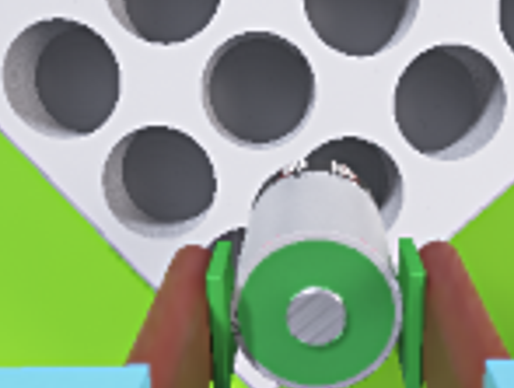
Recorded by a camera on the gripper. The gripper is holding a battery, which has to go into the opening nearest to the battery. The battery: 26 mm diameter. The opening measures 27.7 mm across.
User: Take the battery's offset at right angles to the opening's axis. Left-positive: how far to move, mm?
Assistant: -10.6 mm

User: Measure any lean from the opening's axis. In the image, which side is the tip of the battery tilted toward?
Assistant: Right

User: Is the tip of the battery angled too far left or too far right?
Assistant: Too far right

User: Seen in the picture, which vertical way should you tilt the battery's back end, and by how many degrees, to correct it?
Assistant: Up, 8°
